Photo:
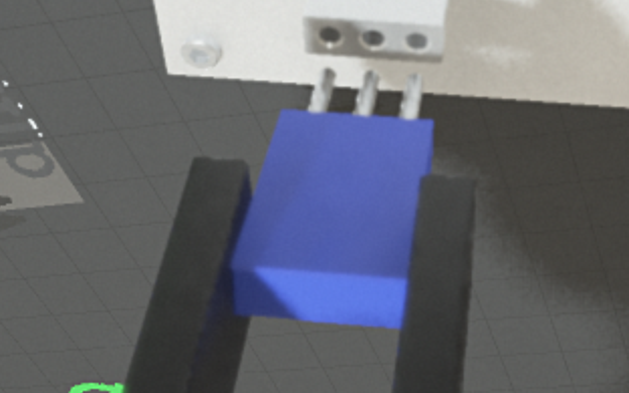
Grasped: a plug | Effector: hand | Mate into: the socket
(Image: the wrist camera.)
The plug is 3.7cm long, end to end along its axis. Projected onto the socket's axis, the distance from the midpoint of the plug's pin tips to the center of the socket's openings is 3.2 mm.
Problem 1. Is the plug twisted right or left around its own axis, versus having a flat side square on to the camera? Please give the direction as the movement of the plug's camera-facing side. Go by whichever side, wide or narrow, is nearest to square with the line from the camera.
Left

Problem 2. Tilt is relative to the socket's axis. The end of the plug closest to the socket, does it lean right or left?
It leans right.

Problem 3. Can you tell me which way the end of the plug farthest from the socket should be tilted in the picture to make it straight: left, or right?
Right

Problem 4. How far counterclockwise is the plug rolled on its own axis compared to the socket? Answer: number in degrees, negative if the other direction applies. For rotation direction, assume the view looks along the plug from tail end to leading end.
0

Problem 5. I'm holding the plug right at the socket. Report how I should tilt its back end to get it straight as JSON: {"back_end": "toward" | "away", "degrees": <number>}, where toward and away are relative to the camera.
{"back_end": "away", "degrees": 11}

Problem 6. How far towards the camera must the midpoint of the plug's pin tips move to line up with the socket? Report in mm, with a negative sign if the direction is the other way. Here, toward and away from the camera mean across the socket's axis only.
2.9

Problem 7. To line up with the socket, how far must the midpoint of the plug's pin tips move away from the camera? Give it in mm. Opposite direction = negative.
-2.9
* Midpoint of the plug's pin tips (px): (371, 77)
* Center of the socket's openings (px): (373, 40)
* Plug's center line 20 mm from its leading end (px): (346, 185)
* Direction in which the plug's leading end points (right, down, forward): [0.09, -0.53, 0.84]
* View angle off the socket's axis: 44°
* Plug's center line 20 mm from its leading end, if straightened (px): (347, 212)
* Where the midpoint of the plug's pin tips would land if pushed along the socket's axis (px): (374, 58)
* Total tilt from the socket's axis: 11°
